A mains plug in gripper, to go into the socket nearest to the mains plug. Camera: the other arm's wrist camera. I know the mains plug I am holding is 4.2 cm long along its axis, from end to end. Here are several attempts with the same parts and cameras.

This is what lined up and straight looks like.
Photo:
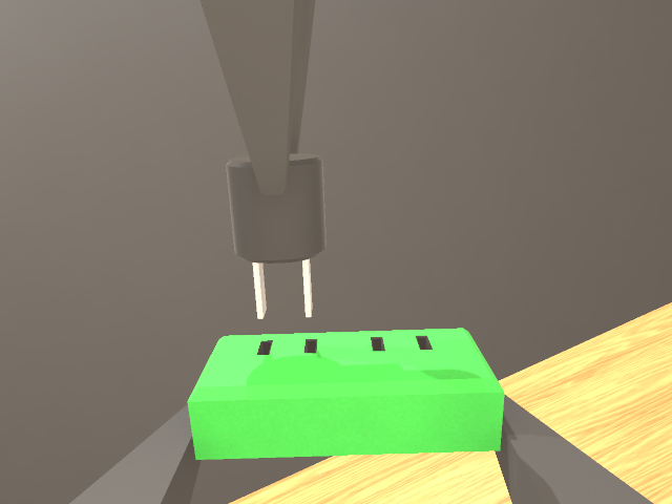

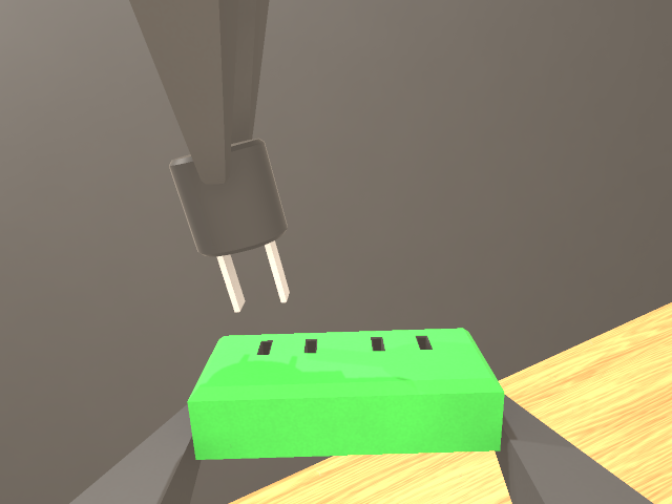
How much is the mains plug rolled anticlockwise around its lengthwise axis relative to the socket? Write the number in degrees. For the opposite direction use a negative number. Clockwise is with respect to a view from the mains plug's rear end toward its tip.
-1.6

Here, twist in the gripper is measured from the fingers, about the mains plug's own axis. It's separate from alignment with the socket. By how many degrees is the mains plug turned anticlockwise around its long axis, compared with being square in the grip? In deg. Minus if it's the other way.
-1.7
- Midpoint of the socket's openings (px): [288, 346]

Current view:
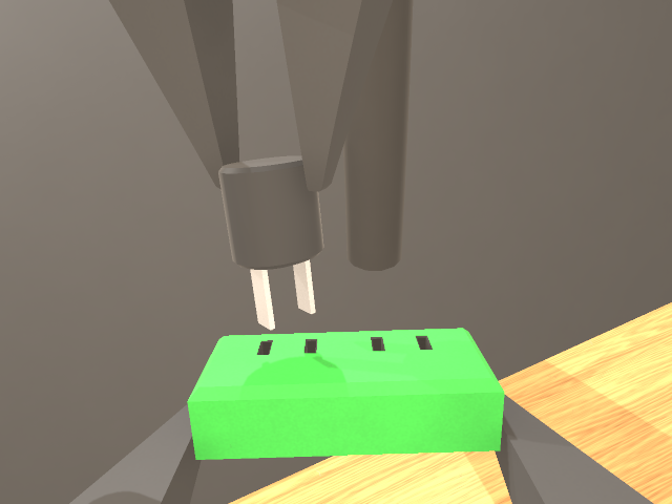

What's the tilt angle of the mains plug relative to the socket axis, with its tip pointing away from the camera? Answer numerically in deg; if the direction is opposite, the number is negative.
-0.5

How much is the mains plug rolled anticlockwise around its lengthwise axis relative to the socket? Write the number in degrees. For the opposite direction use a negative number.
37.7

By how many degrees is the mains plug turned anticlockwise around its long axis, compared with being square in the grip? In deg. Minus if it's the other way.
-28.5
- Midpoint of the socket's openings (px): [288, 346]

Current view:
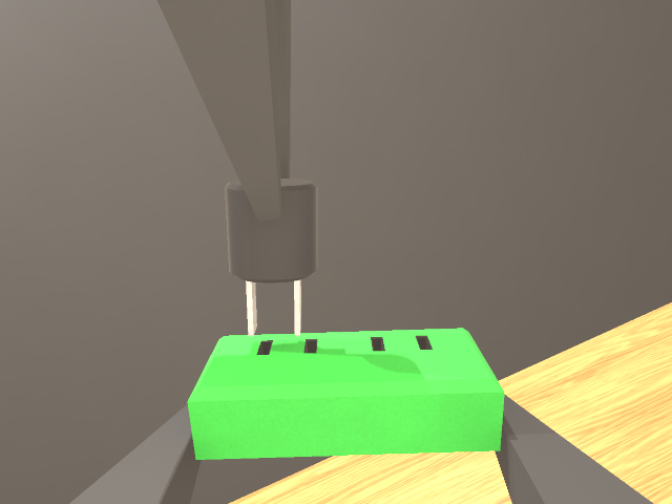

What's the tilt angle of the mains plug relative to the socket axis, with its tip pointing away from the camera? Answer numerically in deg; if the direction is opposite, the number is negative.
-2.0

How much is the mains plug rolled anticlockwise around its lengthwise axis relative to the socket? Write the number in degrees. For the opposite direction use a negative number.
0.9

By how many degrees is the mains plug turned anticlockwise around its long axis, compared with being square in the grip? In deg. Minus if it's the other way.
0.0
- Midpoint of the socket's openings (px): [288, 346]
